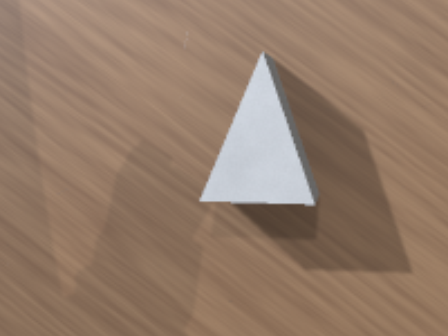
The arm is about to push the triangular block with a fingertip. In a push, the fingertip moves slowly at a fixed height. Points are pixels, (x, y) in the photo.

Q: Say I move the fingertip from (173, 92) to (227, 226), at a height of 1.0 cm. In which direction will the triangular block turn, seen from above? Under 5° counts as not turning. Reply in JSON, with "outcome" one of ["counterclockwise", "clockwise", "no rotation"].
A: {"outcome": "counterclockwise"}
